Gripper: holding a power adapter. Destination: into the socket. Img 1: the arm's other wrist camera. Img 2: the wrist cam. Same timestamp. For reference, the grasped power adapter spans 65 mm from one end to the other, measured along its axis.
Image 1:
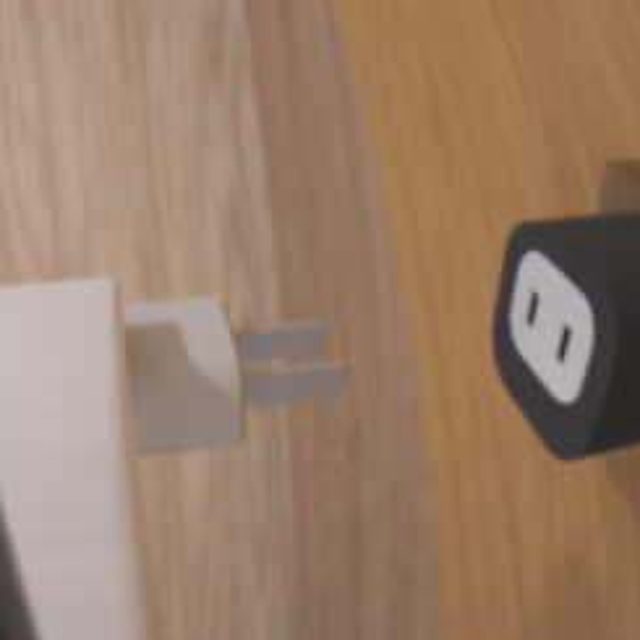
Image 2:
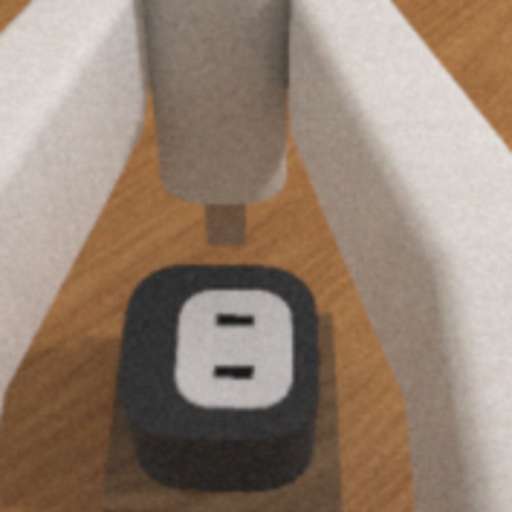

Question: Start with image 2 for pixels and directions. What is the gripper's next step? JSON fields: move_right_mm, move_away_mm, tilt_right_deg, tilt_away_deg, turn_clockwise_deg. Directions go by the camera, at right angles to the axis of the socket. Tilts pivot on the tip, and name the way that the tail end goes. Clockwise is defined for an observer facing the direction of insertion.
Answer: {"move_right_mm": -0.1, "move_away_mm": 0.4, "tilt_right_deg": 0, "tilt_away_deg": 0, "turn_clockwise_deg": 0}
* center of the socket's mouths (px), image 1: (547, 326)
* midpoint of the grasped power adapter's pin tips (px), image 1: (334, 356)
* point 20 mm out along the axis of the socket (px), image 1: (458, 339)
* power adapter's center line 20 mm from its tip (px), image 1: (222, 369)
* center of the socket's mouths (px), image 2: (234, 345)
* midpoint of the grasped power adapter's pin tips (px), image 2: (228, 214)
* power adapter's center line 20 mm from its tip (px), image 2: (224, 134)
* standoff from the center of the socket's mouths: 44.6 mm
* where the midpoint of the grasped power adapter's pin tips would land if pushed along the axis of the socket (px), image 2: (234, 347)
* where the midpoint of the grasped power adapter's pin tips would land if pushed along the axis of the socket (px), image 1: (548, 326)
